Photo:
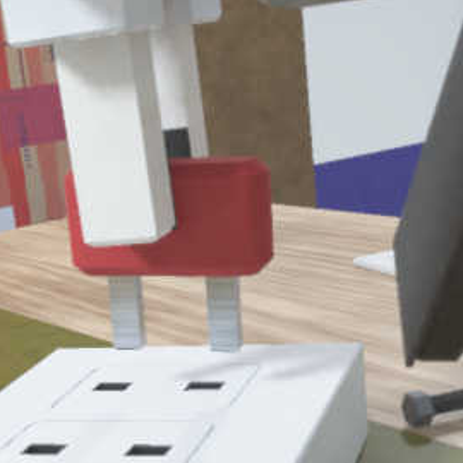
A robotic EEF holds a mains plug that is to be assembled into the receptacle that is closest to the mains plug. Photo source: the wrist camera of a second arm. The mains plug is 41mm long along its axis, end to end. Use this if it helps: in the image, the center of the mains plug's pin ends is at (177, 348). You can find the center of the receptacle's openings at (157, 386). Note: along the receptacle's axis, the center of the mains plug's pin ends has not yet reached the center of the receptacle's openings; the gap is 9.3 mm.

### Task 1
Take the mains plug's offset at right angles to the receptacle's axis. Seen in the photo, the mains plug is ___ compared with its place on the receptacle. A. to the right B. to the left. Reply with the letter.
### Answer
A
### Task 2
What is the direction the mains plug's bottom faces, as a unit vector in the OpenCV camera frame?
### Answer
[0.08, 0.95, 0.32]
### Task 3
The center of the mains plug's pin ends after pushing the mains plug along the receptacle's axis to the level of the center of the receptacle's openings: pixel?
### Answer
(182, 389)
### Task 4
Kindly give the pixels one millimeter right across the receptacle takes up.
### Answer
4.5
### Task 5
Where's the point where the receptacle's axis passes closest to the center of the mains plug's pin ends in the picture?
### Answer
(152, 346)
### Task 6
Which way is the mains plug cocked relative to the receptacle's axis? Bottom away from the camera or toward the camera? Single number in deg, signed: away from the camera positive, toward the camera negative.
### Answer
1
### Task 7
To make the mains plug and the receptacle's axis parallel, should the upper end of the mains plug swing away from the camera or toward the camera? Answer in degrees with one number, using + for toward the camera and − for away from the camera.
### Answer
-1
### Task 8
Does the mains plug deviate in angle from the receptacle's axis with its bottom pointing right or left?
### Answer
Left
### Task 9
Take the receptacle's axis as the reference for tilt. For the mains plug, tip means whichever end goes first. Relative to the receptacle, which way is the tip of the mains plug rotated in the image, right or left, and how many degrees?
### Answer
Left, 2 degrees
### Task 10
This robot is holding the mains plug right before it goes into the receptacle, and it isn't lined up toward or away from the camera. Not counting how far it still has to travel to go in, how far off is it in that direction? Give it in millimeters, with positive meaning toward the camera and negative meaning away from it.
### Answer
+4.3 mm
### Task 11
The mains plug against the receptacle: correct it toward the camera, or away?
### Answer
away
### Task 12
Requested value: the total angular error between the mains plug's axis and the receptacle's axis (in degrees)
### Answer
2 deg
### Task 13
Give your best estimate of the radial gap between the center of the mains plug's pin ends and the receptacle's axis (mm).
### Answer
6.9 mm
